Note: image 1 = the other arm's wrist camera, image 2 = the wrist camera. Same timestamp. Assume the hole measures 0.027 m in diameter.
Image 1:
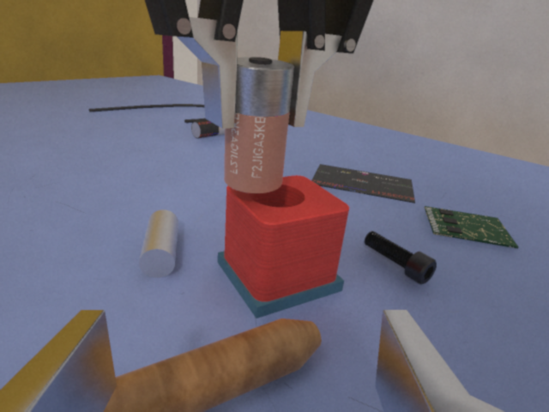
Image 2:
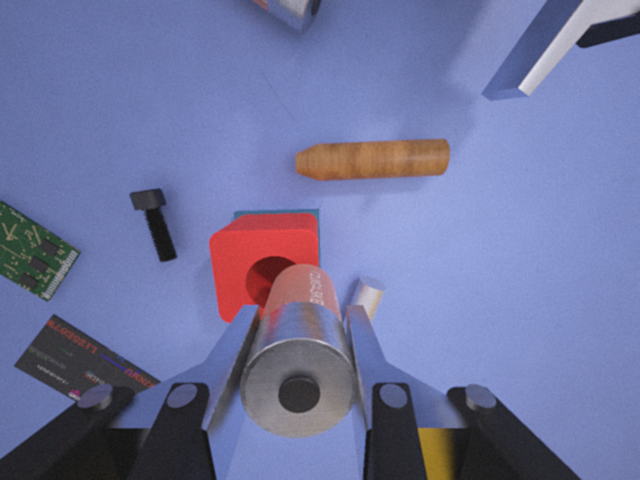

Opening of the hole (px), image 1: [276, 194]
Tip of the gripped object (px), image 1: [253, 180]
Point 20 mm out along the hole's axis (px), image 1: [280, 154]
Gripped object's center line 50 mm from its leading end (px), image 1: [260, 62]
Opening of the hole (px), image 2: [275, 284]
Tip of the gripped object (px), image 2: [303, 293]
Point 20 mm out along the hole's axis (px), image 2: [267, 308]
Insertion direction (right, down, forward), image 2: [-0.03, -0.26, 0.97]
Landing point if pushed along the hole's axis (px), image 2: [304, 284]
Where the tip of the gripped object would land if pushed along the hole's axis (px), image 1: [252, 198]
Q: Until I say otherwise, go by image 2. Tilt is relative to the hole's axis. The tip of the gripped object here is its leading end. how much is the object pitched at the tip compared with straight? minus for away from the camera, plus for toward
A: -3°
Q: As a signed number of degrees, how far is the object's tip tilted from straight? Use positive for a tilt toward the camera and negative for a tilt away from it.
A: -3°
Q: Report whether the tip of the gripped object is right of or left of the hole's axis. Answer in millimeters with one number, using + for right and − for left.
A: 12
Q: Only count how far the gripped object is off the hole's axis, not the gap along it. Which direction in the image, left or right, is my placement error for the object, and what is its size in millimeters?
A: Right, 12 mm
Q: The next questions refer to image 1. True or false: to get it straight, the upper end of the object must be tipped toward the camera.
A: False
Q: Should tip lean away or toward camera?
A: toward
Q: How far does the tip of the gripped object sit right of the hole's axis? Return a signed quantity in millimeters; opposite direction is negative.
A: -11
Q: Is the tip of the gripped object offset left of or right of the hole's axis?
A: Left
